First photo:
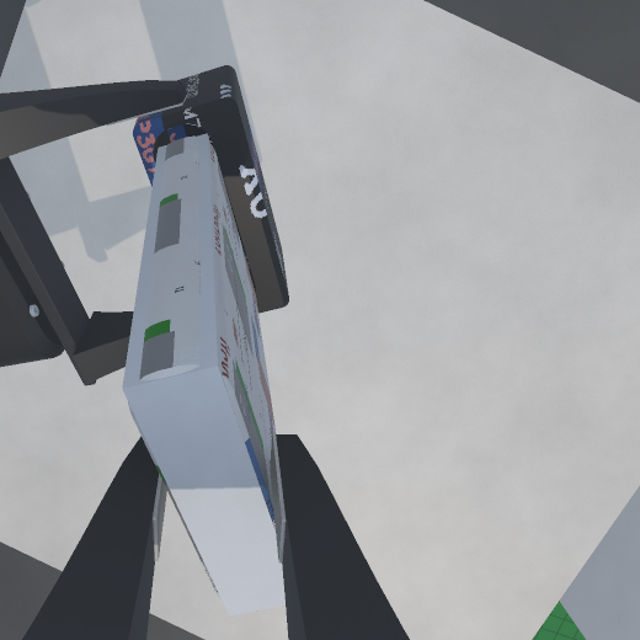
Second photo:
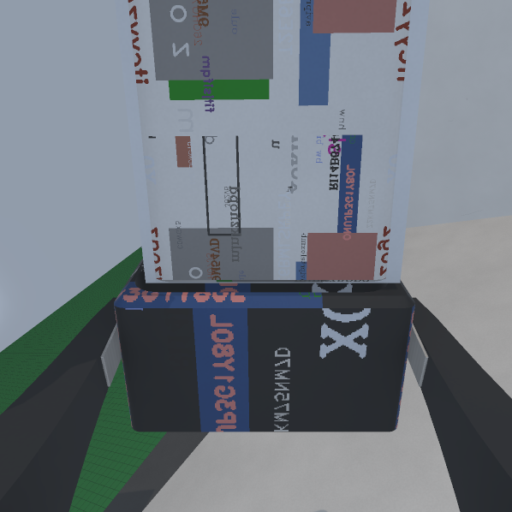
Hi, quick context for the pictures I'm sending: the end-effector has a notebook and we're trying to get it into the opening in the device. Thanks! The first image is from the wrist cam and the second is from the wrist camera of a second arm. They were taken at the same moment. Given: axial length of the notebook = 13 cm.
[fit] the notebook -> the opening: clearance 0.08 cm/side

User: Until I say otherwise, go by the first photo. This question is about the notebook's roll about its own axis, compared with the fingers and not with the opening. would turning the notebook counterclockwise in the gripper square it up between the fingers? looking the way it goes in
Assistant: no

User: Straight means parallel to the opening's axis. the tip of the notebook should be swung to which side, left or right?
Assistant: right

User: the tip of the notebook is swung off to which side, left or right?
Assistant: left

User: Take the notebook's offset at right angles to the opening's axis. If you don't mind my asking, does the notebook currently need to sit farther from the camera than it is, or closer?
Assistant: closer

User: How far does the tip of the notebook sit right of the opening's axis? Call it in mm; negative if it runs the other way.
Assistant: 1.4

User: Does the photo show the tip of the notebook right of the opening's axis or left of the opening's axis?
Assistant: right

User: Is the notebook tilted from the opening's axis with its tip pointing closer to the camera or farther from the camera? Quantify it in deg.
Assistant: farther, 1.2°

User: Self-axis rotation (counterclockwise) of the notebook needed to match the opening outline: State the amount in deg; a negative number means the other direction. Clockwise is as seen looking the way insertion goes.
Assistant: 1.0

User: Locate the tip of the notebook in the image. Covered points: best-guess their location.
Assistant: [211, 234]

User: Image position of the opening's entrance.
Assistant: [208, 227]

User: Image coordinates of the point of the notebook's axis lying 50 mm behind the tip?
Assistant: [214, 306]

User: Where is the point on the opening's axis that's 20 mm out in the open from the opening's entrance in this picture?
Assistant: [206, 252]

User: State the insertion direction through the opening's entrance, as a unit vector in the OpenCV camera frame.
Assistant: [0.00, -0.61, 0.79]

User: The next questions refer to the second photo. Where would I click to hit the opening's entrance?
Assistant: [261, 276]

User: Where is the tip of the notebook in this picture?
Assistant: [270, 271]

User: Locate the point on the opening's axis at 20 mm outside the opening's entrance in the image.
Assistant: [261, 212]

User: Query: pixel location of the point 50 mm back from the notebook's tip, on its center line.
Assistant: [269, 93]

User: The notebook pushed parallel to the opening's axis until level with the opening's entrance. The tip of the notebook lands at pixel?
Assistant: [270, 275]

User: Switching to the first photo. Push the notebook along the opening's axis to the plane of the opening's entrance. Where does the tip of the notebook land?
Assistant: [211, 233]

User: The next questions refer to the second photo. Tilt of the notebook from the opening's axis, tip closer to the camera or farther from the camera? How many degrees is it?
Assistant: closer, 2.3°
